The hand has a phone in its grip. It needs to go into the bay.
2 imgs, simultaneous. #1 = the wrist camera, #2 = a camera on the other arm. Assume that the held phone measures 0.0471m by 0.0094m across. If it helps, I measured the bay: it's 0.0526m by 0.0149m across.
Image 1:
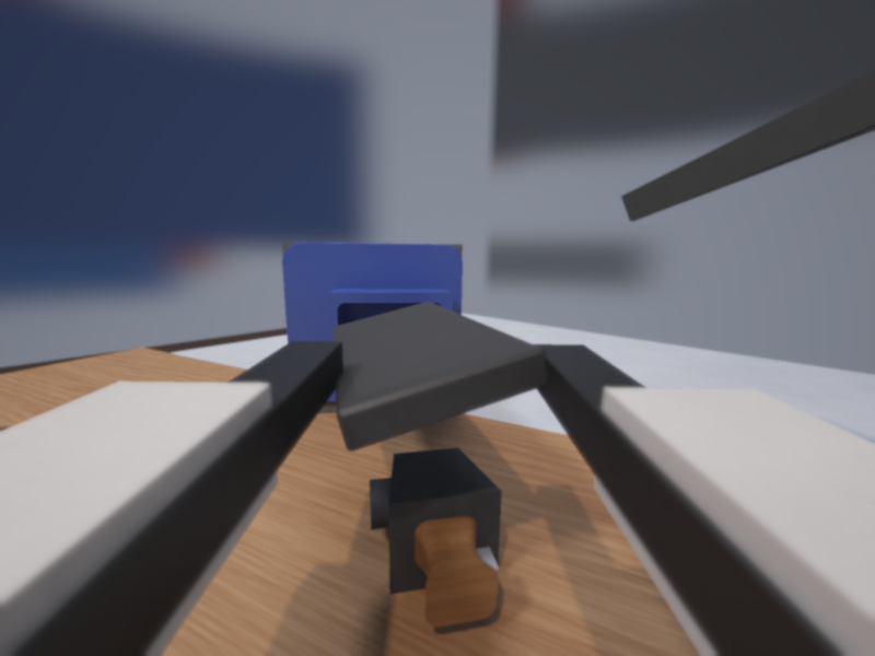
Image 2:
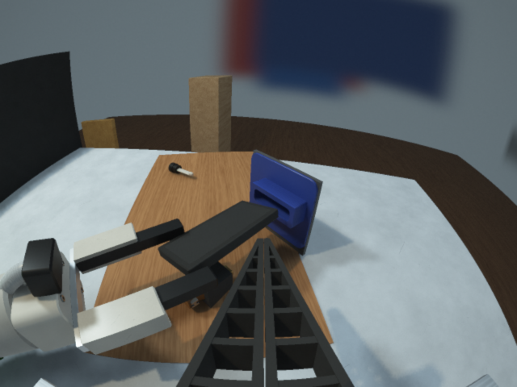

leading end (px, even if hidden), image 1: (385, 322)
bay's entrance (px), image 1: (390, 317)
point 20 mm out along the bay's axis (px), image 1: (390, 324)
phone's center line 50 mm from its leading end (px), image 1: (404, 345)
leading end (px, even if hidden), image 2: (259, 208)
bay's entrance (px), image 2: (270, 204)
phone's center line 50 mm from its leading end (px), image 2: (223, 230)
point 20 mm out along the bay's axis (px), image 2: (256, 211)
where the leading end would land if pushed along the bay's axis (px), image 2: (269, 203)
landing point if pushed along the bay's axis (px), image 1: (386, 318)
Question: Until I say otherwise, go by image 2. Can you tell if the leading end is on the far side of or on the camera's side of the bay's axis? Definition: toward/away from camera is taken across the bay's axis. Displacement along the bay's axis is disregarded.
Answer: far side
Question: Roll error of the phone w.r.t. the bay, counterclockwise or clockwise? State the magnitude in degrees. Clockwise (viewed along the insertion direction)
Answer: counterclockwise, 14 deg
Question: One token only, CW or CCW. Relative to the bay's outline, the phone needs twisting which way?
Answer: CW
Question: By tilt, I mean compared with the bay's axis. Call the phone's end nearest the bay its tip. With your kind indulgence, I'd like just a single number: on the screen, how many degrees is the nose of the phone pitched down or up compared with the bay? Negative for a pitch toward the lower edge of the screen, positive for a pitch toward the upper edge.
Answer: +6°
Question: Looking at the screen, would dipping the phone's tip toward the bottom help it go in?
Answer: Yes
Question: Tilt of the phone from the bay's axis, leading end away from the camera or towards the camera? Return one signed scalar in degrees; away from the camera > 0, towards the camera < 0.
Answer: 8
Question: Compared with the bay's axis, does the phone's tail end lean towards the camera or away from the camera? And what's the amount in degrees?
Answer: towards, 8 deg
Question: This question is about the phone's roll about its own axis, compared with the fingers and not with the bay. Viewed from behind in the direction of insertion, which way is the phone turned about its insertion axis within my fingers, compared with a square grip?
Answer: Anticlockwise
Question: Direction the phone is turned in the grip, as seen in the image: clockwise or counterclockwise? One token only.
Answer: counterclockwise
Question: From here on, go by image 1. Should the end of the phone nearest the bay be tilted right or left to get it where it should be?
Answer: right
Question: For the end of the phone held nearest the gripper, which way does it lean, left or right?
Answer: right
